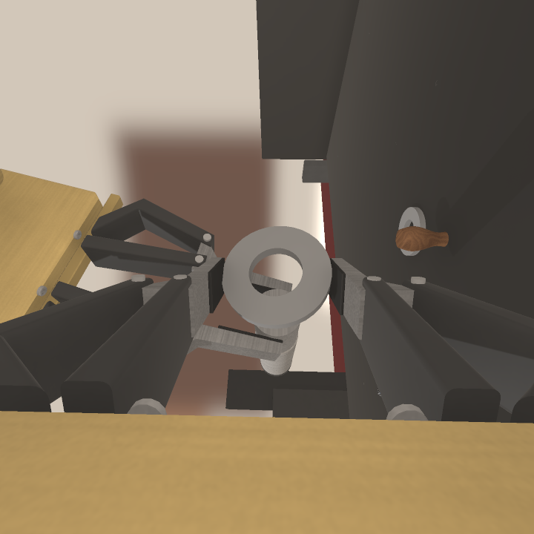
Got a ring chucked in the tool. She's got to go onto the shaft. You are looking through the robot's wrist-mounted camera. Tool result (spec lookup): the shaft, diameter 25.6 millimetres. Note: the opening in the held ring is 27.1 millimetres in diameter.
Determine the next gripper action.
Tilt the ring's back end 7.4 degrees to the right, pivoting on its leading end. Move the ring 16.1 mm toward the viewer. Then push it straight on.
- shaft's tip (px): (277, 311)
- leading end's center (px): (276, 276)
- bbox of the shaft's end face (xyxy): [252, 289, 301, 336]
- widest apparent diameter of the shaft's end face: 50 px
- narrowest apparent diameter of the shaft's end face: 47 px
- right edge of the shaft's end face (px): (302, 312)
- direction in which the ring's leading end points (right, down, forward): [0.15, 0.47, 0.87]
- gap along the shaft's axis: 8.1 mm
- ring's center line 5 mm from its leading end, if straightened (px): (277, 272)
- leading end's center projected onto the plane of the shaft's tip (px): (276, 283)
